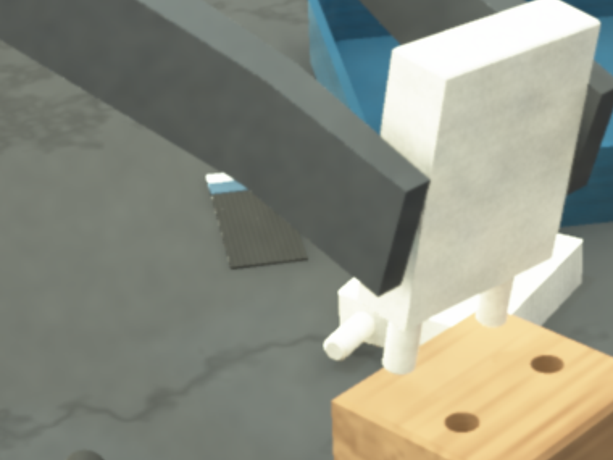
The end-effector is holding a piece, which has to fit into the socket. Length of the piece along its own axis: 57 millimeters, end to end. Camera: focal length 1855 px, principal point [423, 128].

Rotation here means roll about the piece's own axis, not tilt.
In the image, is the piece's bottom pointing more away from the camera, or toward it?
away
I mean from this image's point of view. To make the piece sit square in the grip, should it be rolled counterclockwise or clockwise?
clockwise
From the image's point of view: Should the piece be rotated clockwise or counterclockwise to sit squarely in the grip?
clockwise
